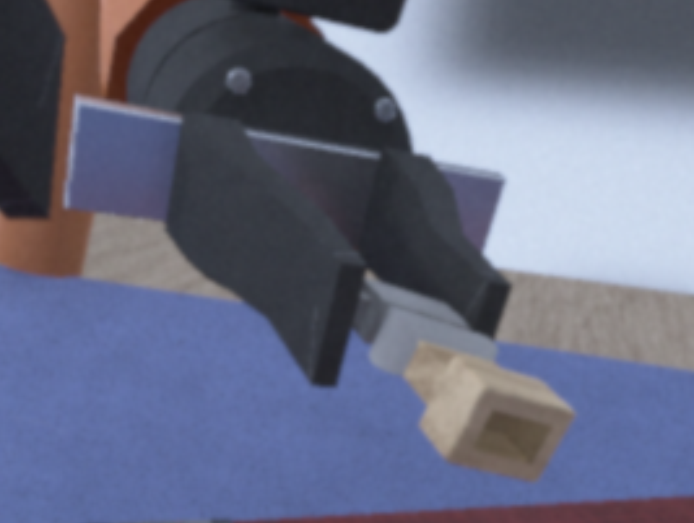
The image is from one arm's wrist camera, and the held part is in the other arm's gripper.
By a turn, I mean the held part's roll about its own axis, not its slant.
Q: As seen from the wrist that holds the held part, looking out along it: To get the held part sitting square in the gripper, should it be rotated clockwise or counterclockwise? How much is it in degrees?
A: 11.4° clockwise

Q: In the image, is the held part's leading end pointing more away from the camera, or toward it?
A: Toward

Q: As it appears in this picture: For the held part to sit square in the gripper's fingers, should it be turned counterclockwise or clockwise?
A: Counterclockwise
